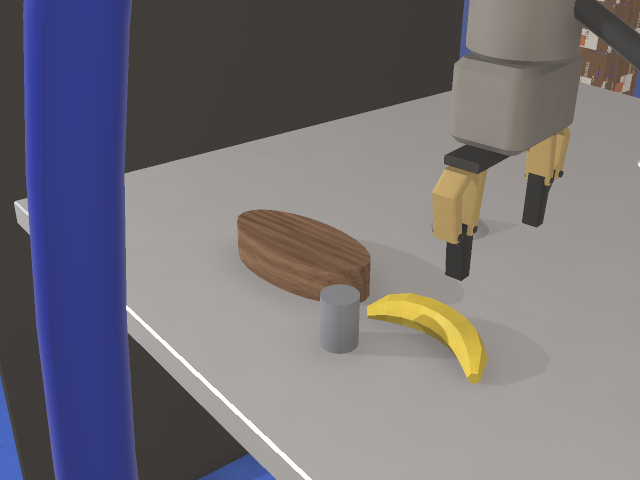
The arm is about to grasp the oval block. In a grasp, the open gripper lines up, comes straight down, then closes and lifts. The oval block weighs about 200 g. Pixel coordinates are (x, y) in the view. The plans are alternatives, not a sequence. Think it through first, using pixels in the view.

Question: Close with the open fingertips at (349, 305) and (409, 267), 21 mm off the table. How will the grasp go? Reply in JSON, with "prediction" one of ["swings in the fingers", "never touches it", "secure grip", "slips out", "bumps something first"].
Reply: Way in: a finger hits the cylinder at (347, 285).
Answer: {"prediction": "bumps something first"}

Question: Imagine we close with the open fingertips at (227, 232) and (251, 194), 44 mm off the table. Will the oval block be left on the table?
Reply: Way in: clear.
Between the pads: nothing. They close 8 mm short of it.
Answer: Yes.

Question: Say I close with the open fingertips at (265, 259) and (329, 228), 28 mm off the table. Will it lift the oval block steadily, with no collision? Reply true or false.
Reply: Way in: clear.
The fingers overlap it by 8 mm from their tips.
Width at the pads: 73 mm
Once gripped, the pads press on it head-on.
Weight: about 200 g
Center of mass: (301, 254), 4 mm horizontally from the middle of where it's gripped
The pads can hold that.
Answer: true
